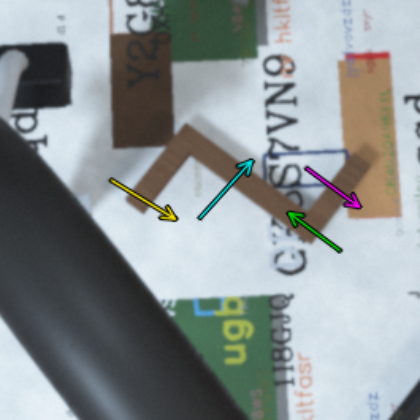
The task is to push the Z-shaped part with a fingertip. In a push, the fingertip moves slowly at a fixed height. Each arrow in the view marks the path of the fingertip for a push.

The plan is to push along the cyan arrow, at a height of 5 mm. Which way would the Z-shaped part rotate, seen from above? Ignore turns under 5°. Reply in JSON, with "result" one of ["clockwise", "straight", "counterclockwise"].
{"result": "clockwise"}
